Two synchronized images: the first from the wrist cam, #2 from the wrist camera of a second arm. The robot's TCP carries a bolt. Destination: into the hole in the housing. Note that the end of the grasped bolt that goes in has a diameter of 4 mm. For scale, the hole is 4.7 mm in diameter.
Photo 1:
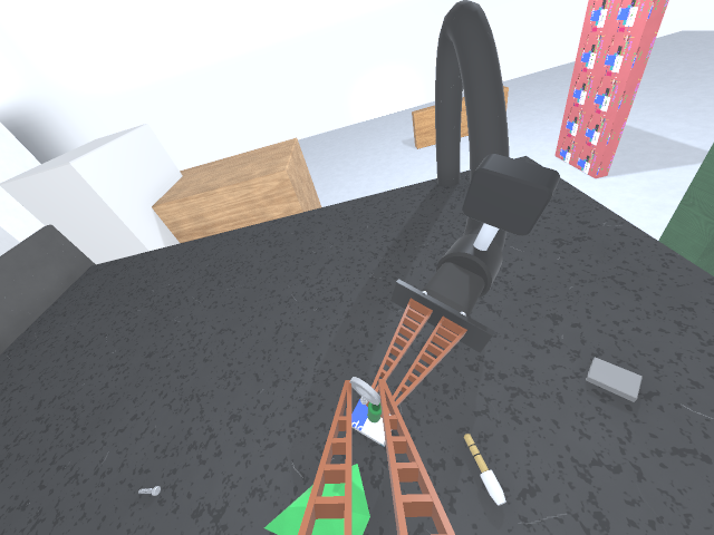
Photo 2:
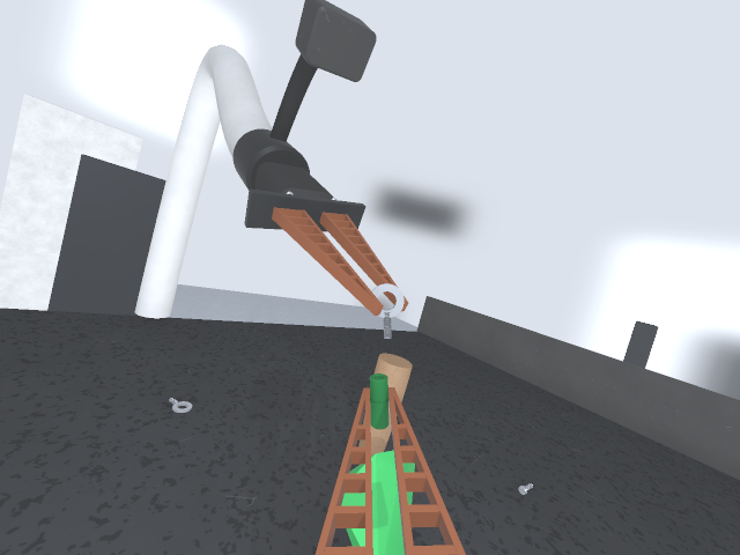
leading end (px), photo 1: (364,400)
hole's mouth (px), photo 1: (375,406)
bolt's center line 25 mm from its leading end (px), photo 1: (365,387)
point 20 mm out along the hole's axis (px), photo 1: (377,397)
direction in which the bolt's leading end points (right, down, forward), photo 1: [0.01, 0.63, 0.77]
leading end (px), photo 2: (387,338)
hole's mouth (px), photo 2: (378,376)
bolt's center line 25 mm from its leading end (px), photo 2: (386,287)
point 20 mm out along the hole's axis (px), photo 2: (377,335)
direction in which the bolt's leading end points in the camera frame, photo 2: [0.03, 1.00, 0.05]
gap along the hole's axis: 17 mm
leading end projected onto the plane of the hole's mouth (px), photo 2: (388,372)
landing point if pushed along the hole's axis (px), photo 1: (363,408)
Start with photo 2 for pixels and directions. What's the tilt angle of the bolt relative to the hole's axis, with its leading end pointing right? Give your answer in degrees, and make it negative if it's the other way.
0
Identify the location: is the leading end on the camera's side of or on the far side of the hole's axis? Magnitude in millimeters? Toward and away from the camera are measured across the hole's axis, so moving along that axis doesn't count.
far side, 5 mm
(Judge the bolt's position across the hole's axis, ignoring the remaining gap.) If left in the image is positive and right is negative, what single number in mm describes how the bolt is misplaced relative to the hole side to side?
-5 mm
